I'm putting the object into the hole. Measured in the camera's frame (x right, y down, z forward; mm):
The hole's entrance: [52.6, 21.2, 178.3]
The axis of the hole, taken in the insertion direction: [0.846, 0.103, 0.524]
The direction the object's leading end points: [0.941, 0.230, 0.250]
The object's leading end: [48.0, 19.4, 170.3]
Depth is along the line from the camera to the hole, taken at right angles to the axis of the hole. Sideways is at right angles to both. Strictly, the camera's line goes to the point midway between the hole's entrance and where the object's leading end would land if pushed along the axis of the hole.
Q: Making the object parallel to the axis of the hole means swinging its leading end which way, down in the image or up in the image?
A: up

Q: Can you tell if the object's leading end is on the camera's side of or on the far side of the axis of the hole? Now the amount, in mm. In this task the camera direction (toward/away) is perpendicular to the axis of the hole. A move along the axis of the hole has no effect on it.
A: camera's side, 4.5 mm

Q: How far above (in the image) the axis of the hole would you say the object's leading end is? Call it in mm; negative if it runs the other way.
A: 0.8

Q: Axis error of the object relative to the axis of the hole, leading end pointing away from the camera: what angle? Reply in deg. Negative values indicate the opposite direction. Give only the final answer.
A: -16
